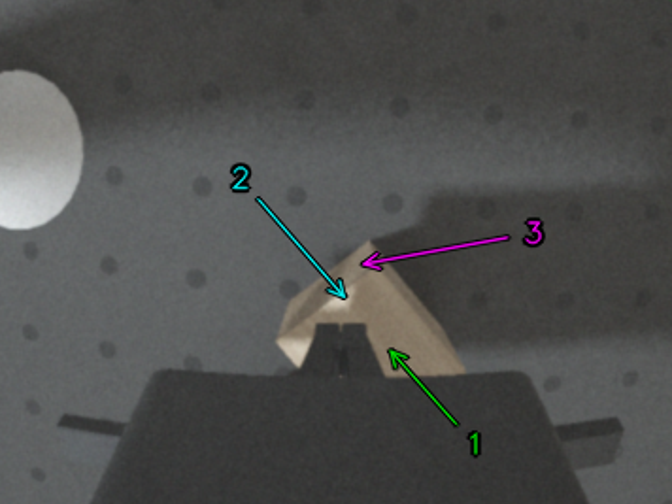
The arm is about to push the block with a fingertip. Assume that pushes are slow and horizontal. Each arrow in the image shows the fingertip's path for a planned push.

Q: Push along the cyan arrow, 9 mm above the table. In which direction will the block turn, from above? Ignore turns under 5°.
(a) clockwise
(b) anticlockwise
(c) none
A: c
